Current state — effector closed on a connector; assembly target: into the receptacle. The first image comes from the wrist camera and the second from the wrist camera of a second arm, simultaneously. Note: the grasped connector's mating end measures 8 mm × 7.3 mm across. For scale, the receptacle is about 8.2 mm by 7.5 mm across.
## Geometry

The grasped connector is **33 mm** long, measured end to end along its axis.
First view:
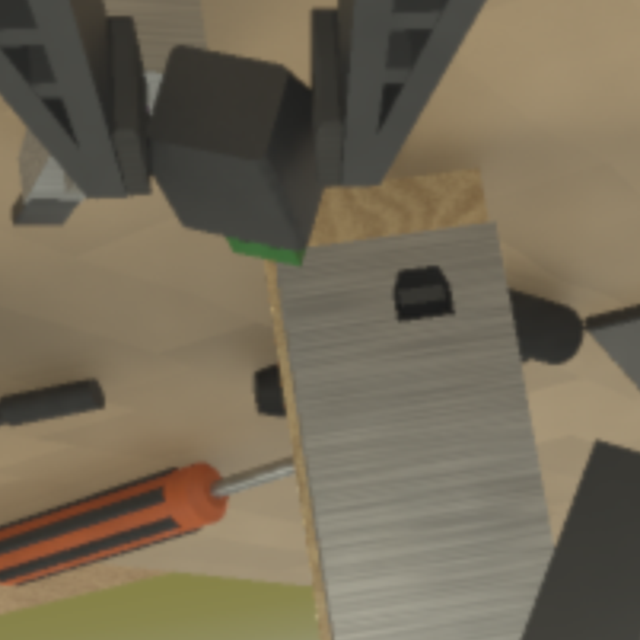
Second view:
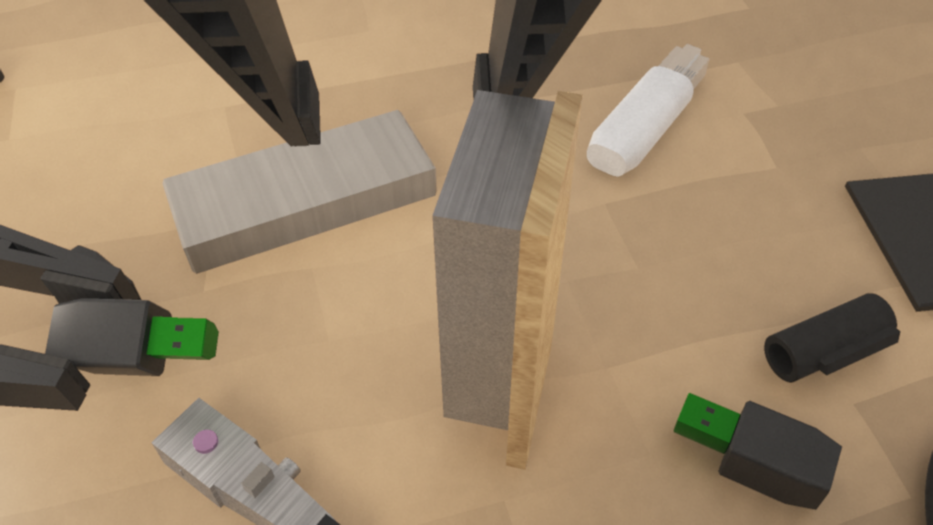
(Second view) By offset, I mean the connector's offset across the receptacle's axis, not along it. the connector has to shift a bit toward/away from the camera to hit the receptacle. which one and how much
away, 16 mm
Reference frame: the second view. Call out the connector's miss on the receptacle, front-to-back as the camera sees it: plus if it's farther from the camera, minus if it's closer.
-16 mm
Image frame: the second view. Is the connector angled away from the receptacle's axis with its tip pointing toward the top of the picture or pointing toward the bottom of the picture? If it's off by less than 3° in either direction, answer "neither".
Up
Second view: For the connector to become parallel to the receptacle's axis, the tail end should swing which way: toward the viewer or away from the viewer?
Away
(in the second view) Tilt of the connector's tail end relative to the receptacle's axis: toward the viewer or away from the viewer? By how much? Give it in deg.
Toward, 2°
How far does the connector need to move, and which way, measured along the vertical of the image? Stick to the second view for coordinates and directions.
15 mm toward the top
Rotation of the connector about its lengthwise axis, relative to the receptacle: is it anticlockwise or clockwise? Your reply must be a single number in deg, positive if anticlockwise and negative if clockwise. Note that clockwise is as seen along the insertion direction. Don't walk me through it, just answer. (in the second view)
-24
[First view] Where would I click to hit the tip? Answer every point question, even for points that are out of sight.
(276, 230)
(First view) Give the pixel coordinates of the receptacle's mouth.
(422, 292)
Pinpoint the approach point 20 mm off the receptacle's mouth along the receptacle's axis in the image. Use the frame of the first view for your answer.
(432, 246)
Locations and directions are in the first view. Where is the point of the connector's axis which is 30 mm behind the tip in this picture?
(223, 116)
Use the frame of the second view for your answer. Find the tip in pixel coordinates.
(211, 340)
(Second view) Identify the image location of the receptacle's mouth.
(464, 320)
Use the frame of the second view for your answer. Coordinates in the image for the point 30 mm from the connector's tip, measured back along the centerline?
(76, 336)
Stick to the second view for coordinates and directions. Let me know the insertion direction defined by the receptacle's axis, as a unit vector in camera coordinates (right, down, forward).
[0.97, 0.17, -0.15]
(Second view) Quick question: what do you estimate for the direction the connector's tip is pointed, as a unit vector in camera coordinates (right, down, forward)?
[0.99, 0.02, -0.11]
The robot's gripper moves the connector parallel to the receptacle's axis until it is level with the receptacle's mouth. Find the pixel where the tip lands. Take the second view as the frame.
(439, 387)
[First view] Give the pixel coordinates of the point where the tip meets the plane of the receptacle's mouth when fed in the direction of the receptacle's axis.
(281, 349)
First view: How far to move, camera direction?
10 mm away from the camera.
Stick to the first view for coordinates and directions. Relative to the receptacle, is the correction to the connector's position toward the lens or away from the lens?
Away from the lens
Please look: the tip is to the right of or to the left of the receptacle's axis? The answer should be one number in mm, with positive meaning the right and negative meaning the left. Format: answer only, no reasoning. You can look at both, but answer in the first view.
-19
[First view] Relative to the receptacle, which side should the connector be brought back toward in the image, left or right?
Right
